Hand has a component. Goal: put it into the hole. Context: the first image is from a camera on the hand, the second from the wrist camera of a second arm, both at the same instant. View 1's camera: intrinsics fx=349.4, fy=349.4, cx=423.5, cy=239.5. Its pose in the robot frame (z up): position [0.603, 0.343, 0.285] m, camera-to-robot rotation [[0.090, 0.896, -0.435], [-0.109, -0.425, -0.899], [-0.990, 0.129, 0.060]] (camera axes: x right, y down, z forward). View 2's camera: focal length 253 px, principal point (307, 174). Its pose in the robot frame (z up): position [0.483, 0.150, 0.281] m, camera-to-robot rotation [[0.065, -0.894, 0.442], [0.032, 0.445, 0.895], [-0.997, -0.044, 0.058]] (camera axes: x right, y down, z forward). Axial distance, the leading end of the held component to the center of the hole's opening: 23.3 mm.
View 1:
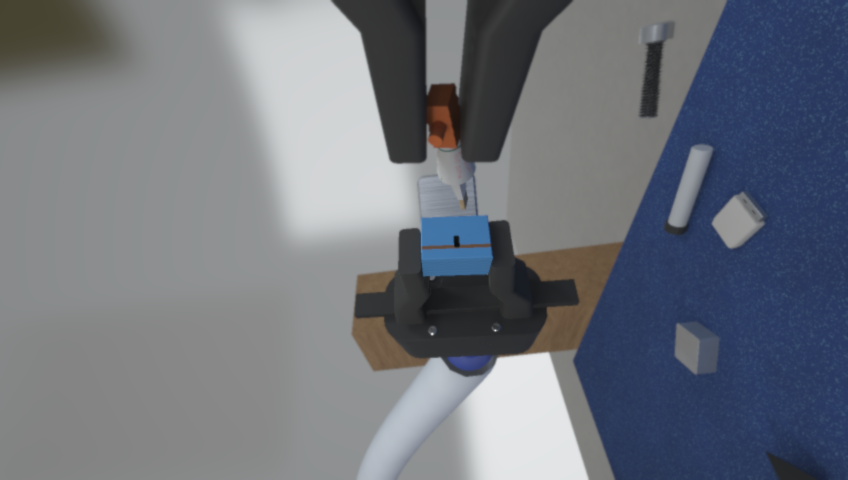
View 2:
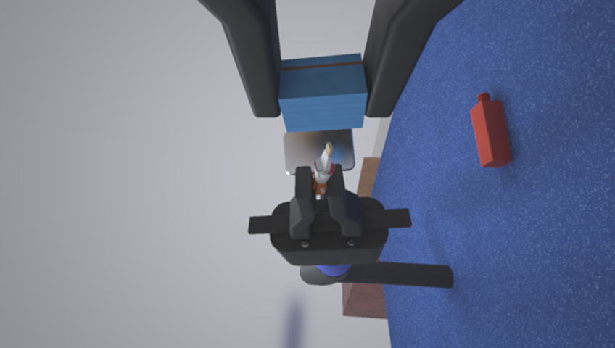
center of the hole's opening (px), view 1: (456, 241)

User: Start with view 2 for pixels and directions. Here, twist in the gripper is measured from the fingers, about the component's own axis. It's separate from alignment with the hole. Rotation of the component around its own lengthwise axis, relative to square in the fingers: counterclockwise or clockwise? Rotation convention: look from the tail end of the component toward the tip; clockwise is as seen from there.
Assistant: clockwise
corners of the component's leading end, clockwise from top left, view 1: (463, 197), (468, 198), (465, 209), (460, 209)
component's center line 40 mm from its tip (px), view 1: (440, 100)

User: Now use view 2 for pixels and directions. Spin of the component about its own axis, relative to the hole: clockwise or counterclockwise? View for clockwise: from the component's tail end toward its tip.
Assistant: clockwise

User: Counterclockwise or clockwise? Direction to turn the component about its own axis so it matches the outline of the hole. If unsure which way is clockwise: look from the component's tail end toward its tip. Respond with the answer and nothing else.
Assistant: counterclockwise
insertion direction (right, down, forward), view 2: [-0.10, -0.50, -0.86]

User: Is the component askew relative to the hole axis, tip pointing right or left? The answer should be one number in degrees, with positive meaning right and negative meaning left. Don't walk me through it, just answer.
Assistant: +11

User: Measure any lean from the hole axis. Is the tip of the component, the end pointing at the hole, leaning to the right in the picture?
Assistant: Yes

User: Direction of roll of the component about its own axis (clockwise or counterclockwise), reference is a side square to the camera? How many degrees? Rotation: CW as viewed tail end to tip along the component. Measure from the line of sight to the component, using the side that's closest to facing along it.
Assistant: clockwise, 30°
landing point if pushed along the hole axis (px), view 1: (461, 239)
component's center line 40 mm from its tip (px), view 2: (318, 187)
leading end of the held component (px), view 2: (330, 145)
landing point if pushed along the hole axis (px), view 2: (328, 108)

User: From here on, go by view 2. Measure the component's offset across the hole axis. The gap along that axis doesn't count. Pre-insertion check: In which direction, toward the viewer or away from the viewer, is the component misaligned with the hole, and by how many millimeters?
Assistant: Toward the viewer, 0.9 mm

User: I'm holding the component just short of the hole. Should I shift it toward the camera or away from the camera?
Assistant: I should shift it away from the camera.
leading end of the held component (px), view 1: (464, 203)
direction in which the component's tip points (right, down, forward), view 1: [0.23, 0.49, 0.84]

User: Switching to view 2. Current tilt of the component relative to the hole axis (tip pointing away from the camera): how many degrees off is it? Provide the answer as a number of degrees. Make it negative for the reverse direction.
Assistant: +2

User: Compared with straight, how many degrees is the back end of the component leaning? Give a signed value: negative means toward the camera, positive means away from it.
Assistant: -2°
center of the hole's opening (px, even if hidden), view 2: (324, 106)
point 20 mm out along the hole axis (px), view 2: (326, 139)
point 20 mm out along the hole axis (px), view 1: (458, 212)
